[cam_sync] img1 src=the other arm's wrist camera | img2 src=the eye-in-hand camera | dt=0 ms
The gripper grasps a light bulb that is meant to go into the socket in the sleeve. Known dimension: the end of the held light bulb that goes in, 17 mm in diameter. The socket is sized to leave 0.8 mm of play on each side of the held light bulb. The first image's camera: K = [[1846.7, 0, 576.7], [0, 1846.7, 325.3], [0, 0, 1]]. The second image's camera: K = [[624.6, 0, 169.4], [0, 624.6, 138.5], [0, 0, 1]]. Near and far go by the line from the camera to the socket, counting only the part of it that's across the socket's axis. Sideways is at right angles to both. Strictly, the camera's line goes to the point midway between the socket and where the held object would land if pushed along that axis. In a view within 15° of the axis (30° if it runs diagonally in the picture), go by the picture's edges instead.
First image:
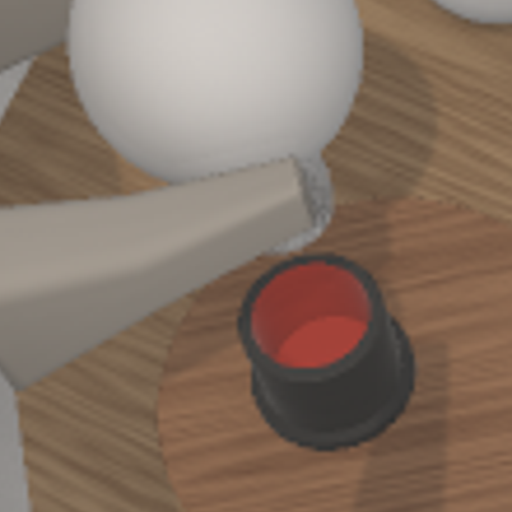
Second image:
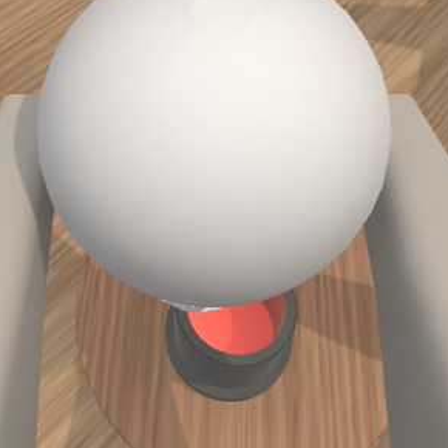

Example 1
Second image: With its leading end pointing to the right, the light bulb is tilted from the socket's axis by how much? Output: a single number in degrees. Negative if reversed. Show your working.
Leading end at [197, 264]
50 mm back along its center line: [217, 65]
If it were straight, that would be at [217, 65]
The difference has a component of 0.0 px to the right
At about 10.51 px/mm, that's 0.0 / 10.51 = 0.0 mm
Its rear end leans asin(0.0 / 50) = 0° that way
Answer: 0
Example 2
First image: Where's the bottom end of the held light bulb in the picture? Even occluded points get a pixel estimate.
[279, 209]
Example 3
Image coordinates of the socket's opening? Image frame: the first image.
[310, 315]
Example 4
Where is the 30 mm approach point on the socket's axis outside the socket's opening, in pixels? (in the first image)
[269, 210]
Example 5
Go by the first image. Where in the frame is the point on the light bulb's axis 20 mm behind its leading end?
[249, 130]
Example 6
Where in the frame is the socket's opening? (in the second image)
[236, 303]
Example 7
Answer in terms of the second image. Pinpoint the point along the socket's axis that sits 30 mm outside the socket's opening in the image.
[254, 237]
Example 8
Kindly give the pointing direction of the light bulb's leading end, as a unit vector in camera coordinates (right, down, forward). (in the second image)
[0.00, 0.55, 0.84]
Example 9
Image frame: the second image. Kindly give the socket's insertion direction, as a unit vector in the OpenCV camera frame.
[0.00, 0.55, 0.84]
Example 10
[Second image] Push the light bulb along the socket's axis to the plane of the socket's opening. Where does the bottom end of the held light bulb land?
[193, 301]
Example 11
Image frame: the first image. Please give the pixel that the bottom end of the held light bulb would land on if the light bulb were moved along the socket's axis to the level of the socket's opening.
[303, 272]
